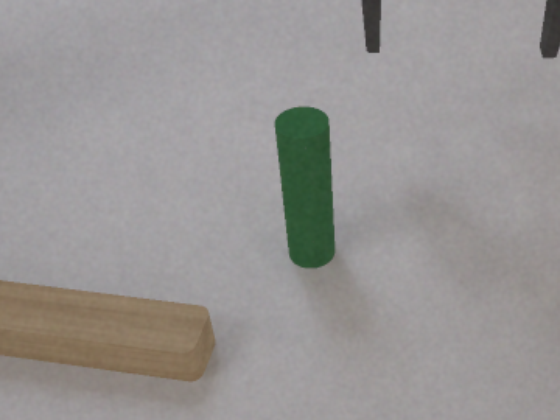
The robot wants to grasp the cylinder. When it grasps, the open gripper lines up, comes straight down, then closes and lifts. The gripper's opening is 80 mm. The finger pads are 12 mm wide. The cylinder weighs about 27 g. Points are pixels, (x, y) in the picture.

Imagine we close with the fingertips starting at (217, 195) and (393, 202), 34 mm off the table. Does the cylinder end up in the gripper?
Yes.
